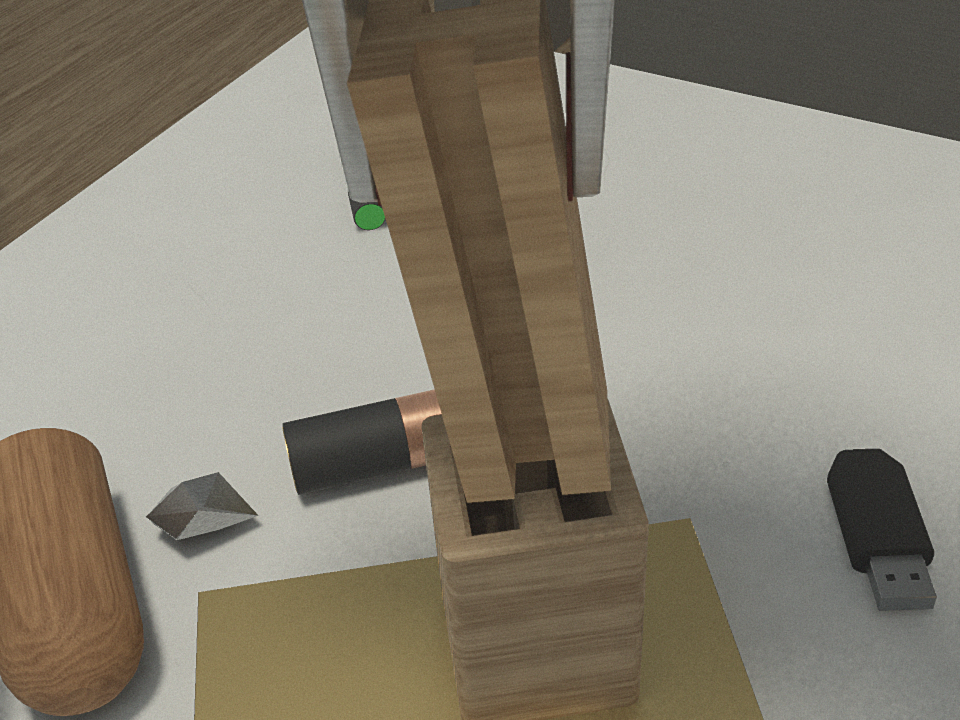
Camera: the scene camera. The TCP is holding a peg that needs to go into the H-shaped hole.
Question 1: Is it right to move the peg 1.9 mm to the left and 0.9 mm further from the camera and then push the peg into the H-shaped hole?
Not yet. Tilt the peg's back end 7° to the right, pivoting on its lower end. Turn it 11° anticlockwise, as seen from its back end. Then make that move, and guide it straight in.
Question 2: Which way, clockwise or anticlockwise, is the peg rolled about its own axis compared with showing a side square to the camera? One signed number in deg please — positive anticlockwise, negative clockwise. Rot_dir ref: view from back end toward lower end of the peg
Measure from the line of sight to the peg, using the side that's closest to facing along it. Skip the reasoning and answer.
-10
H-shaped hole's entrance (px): x=529, y=470
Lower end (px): x=539, y=443
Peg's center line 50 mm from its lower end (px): x=489, y=215
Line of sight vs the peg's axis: 44°
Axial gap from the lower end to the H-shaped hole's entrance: 7.7 mm
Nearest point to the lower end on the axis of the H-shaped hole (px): x=528, y=440
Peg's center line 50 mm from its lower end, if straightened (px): x=531, y=211
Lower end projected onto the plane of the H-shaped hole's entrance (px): x=540, y=473
